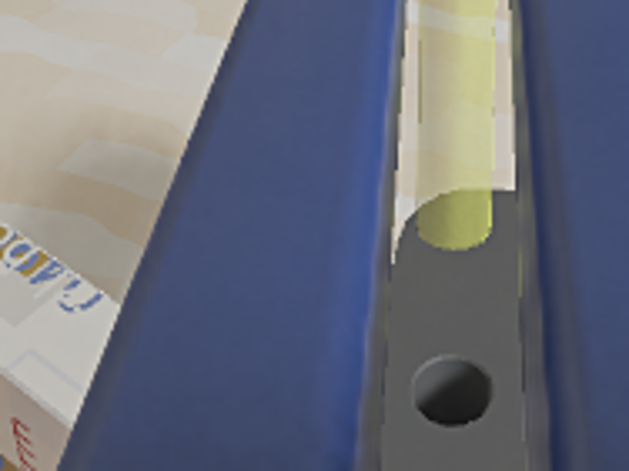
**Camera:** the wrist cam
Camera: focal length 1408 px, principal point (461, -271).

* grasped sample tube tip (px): (453, 231)
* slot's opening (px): (451, 389)
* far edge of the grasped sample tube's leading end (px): (453, 214)
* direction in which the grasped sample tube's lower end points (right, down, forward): [-0.02, 0.98, 0.18]
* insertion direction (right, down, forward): [-0.01, 0.90, 0.44]
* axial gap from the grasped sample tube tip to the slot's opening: 24.9 mm
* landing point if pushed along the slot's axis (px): (452, 378)
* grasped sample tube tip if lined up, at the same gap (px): (453, 241)
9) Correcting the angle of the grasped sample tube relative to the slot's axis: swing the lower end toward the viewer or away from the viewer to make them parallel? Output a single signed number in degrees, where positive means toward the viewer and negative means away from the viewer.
-16
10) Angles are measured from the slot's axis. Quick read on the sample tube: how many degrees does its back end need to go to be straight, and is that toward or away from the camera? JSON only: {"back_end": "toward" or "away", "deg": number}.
{"back_end": "toward", "deg": 16}
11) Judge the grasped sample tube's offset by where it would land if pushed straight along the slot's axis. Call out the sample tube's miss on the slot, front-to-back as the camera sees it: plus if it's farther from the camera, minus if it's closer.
+1.6 mm
